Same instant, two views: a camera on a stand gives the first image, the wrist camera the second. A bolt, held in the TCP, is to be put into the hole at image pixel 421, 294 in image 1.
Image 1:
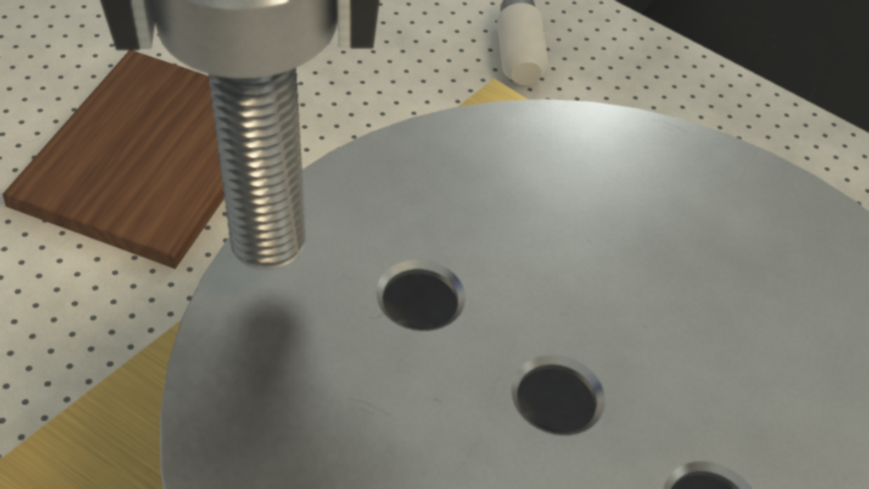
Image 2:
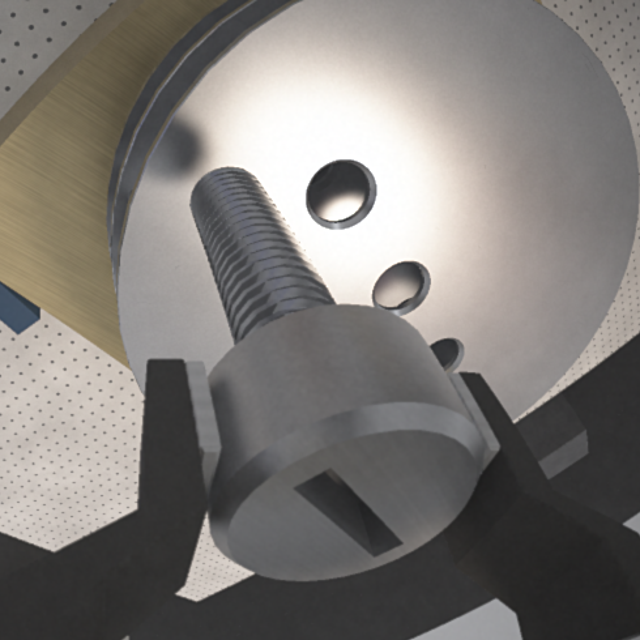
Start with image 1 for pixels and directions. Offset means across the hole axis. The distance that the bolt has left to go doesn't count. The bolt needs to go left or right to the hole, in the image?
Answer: Right
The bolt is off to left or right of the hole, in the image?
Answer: Left
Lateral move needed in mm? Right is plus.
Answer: 41.5 mm
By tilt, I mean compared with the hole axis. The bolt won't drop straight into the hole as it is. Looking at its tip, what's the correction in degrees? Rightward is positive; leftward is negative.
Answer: -3°
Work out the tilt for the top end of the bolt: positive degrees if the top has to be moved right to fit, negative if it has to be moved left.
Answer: +3°
